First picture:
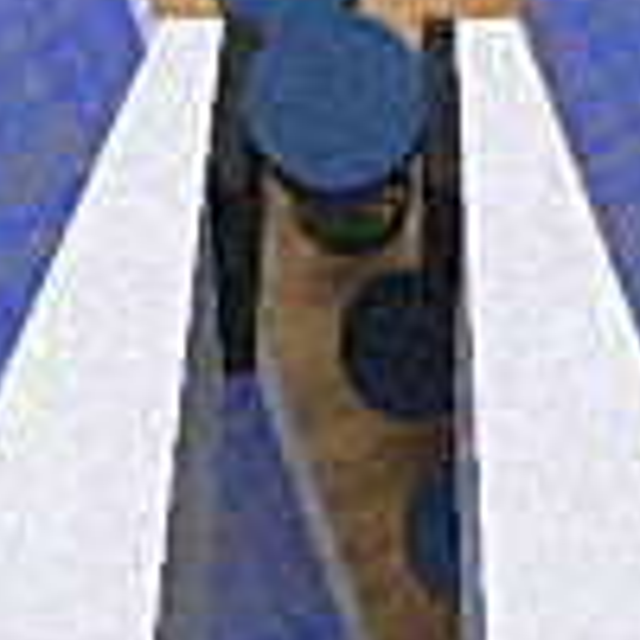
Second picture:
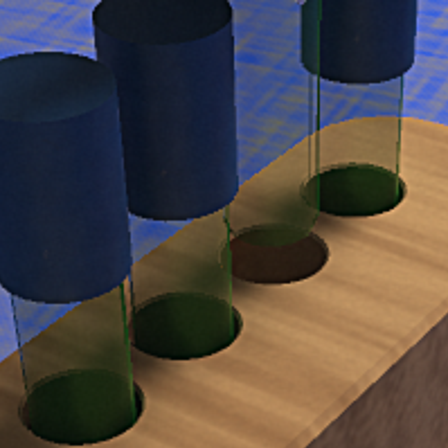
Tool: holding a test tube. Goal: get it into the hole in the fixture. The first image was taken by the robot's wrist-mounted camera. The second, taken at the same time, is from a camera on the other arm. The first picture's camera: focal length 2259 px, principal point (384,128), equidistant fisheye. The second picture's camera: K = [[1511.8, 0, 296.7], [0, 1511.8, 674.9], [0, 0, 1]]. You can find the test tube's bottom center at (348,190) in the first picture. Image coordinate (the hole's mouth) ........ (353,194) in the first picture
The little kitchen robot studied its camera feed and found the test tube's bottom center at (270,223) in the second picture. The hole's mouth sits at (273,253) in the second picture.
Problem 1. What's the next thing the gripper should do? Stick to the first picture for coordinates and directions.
It's lined up and straight, so slide it straight in.
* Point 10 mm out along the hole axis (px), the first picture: (351,179)
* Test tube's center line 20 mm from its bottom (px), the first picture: (343,158)
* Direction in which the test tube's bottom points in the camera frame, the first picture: [0.00, 0.14, 0.99]
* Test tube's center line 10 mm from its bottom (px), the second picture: (268,117)
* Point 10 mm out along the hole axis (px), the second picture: (271,150)
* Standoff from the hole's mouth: 3 mm
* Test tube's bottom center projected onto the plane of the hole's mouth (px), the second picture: (270,251)
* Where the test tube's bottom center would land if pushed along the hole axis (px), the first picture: (348,194)
